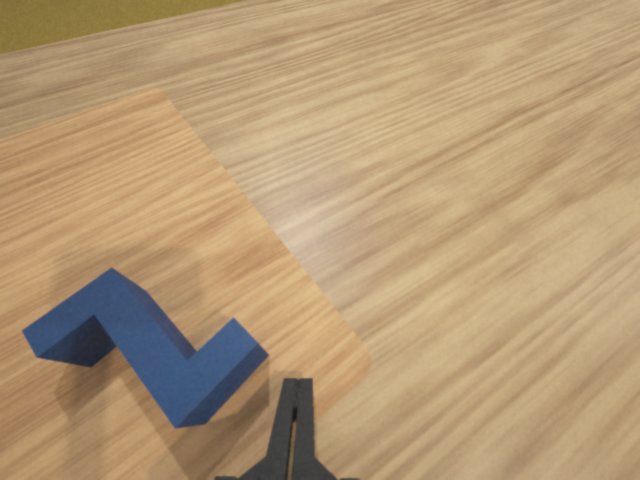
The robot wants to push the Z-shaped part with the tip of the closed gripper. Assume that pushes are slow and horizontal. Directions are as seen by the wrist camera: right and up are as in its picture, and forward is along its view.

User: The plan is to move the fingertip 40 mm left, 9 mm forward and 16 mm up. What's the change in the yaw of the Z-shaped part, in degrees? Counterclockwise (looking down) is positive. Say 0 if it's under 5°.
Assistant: 8
